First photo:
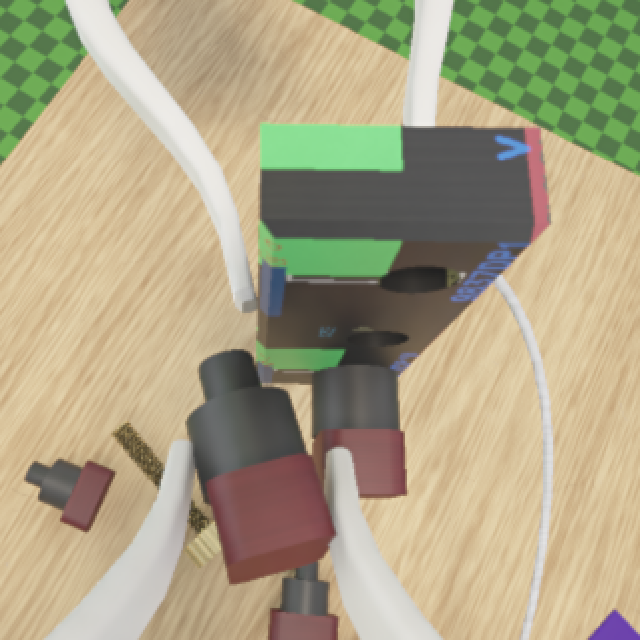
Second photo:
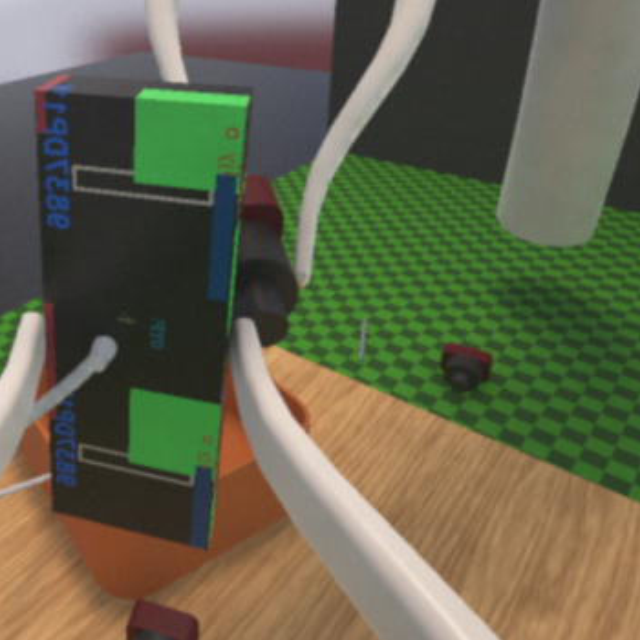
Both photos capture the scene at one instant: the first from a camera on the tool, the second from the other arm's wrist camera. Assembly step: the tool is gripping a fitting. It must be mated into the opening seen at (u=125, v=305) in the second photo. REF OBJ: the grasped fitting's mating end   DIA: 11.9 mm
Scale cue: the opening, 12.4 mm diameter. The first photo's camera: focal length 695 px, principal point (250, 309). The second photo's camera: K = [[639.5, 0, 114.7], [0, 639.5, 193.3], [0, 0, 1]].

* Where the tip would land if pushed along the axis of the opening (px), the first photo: (225, 341)
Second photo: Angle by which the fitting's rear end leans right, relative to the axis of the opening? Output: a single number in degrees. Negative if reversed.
-18
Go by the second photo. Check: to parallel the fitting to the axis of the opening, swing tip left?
Yes
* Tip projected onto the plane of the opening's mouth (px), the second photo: (261, 341)
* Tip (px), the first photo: (225, 361)
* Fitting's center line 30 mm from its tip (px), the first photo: (264, 507)
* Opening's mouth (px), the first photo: (378, 339)
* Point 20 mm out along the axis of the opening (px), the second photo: (145, 264)
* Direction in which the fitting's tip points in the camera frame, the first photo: [-0.26, -0.86, 0.45]
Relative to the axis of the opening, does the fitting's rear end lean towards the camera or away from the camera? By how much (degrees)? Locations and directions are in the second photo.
Towards, 7°
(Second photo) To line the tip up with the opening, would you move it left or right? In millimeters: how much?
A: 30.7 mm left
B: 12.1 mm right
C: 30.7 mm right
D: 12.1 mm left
A
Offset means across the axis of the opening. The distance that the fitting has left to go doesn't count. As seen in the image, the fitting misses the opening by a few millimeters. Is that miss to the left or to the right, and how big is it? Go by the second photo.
To the right, 30.7 mm
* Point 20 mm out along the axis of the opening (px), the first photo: (381, 440)
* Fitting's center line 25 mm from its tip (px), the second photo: (243, 260)
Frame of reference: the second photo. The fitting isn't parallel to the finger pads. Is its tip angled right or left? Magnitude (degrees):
Right, 18°
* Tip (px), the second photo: (262, 330)
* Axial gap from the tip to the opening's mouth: 4.4 mm
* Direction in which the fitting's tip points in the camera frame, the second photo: [0.01, 0.54, -0.84]
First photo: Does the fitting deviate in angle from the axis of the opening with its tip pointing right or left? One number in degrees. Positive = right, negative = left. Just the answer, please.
-17
